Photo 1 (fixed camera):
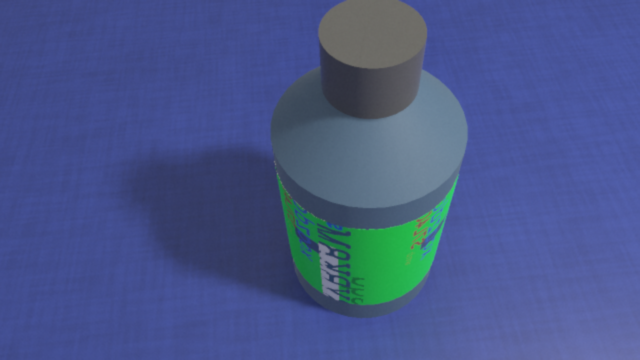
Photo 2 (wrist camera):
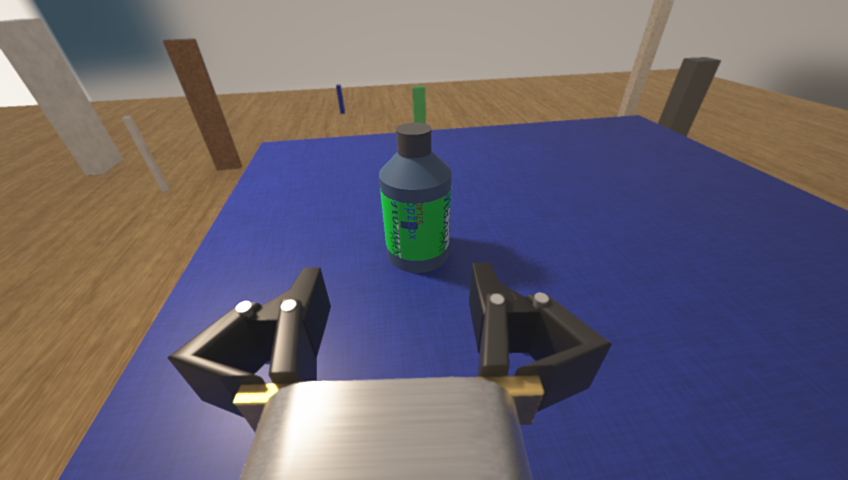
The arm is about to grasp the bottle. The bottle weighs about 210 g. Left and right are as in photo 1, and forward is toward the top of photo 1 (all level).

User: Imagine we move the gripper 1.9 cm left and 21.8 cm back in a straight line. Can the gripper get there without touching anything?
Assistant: No
